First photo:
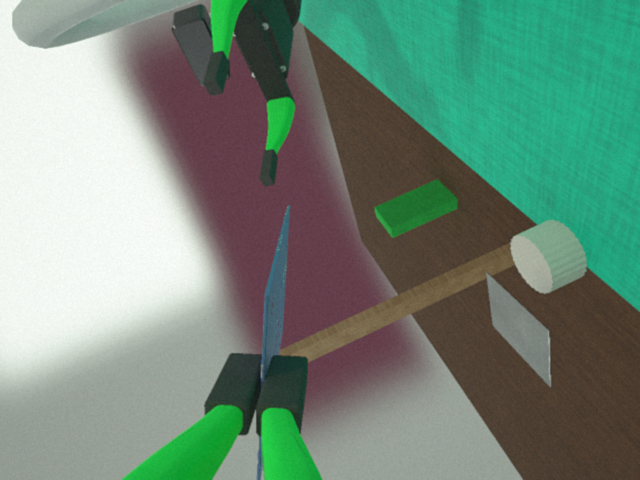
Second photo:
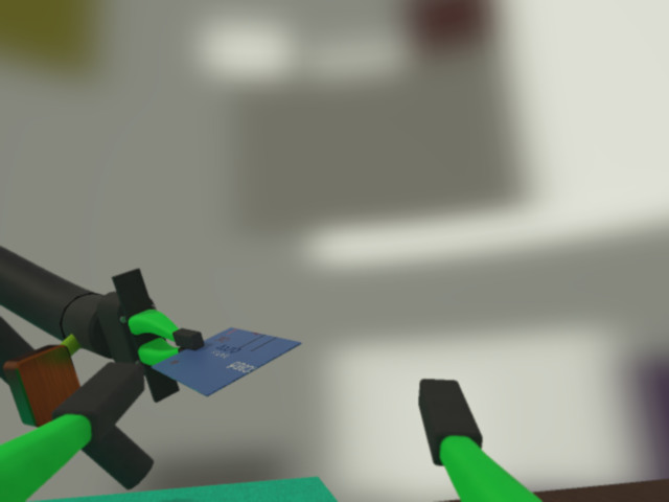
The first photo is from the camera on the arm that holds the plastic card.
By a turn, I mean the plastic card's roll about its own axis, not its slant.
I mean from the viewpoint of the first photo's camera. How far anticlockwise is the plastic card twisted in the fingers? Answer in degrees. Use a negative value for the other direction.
-2

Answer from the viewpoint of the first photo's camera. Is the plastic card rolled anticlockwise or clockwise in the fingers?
clockwise

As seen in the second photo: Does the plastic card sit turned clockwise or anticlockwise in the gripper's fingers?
anticlockwise

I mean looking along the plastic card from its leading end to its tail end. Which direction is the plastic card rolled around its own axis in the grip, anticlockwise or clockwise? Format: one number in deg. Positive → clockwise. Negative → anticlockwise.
-2
